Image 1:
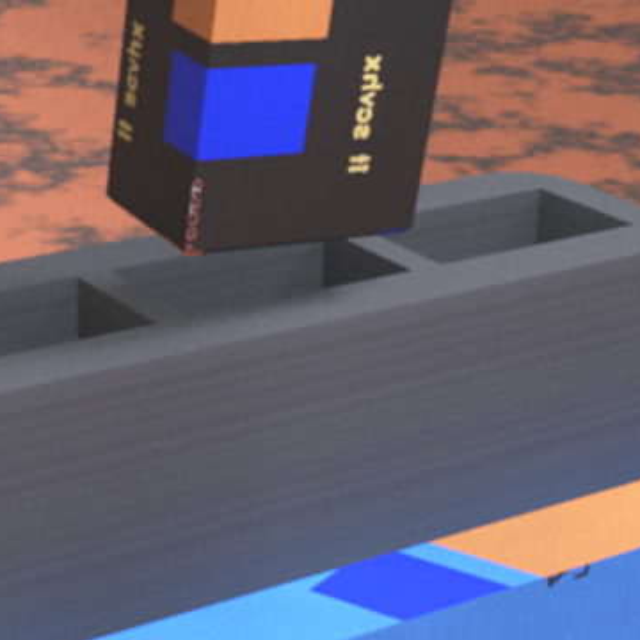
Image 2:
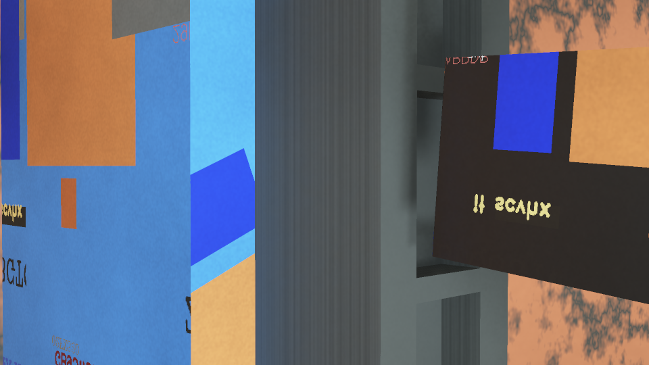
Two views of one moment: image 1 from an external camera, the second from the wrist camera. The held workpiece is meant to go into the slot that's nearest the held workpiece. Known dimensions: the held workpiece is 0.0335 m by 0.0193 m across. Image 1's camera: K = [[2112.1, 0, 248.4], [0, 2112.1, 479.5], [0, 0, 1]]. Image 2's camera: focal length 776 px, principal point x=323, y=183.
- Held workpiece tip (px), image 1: x=259, y=218
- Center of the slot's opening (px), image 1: x=261, y=270
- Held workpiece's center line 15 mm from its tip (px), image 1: x=275, y=102
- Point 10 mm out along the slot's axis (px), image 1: x=263, y=196
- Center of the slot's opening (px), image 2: x=450, y=183
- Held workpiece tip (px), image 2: x=473, y=159
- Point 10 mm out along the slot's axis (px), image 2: x=494, y=184
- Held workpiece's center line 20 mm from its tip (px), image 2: x=571, y=167
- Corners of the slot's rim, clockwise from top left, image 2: x=417, y=90, x=481, y=97, x=480, y=268, x=416, y=278
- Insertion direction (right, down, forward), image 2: [-0.69, -0.02, 0.72]
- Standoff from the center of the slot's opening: 9.5 mm
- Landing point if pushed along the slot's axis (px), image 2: x=431, y=159
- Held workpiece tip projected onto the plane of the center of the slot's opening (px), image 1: x=257, y=289

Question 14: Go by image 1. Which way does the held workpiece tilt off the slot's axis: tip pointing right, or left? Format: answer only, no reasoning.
Left

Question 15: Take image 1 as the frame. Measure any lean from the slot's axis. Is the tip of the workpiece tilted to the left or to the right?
The tip is tilted to the left.

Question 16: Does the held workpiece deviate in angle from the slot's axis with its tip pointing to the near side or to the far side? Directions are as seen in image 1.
Far side

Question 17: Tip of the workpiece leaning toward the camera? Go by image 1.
No

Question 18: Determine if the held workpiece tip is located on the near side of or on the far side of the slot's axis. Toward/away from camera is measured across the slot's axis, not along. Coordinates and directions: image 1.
Near side

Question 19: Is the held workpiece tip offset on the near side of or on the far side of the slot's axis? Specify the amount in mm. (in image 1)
7.4 mm to the near side

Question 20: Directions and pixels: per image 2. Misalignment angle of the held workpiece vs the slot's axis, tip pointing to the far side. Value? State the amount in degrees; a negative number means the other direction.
6

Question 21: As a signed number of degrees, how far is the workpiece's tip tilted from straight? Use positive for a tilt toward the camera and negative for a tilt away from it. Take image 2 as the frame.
-6°

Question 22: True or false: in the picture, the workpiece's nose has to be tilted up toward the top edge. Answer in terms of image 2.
False

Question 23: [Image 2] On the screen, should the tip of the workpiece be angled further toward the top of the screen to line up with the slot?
No
